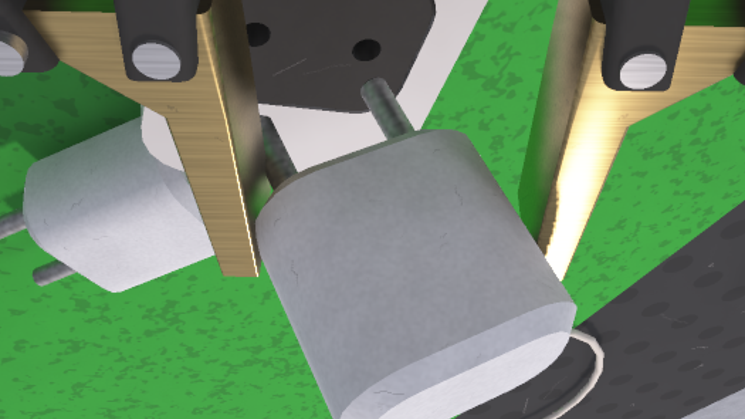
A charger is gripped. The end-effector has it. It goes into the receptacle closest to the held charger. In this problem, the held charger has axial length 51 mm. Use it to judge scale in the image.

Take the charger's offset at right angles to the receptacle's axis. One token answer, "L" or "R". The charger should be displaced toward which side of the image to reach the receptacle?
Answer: R

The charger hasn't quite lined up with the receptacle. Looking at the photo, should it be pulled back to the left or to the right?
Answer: It should be pulled back to the right.

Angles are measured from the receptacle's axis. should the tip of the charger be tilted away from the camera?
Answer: yes

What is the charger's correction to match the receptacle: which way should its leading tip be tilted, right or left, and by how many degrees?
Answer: Right, 14 degrees

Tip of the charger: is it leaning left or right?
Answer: Left.

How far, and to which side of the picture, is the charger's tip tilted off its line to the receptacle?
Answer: 14° to the left

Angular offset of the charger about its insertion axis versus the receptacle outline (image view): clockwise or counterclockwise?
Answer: counterclockwise

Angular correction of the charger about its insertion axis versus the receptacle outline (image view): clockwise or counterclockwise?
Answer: clockwise

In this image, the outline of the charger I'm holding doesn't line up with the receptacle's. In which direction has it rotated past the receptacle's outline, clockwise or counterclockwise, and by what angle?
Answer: Counterclockwise, 18°.
